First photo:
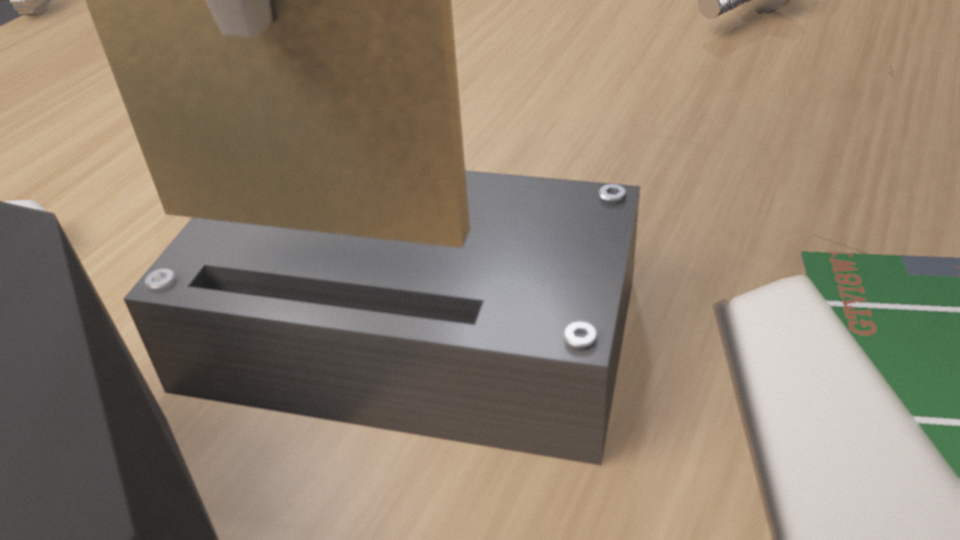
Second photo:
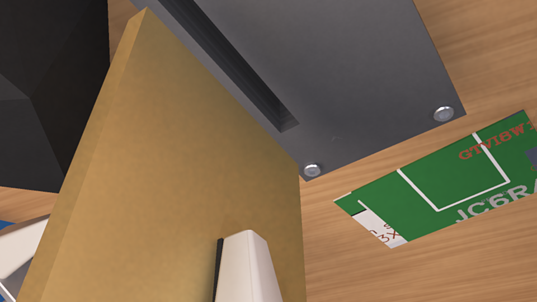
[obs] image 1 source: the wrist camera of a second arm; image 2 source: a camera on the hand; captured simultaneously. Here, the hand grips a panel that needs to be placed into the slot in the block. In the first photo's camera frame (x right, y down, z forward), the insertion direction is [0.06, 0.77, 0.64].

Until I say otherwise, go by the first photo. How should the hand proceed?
It's lined up and straight, so push it straight in.
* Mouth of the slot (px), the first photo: [331, 293]
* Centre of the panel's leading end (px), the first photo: [313, 222]
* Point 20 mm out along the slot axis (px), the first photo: [312, 209]
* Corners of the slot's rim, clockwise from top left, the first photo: [204, 264], [484, 300], [475, 325], [187, 286]
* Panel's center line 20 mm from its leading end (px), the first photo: [290, 126]
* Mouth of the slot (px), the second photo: [231, 62]
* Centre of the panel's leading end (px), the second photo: [226, 102]
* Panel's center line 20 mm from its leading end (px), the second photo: [220, 165]
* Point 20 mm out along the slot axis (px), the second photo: [226, 112]
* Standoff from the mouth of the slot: 17.0 mm
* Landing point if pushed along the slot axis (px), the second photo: [230, 61]
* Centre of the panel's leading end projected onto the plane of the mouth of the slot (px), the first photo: [329, 292]
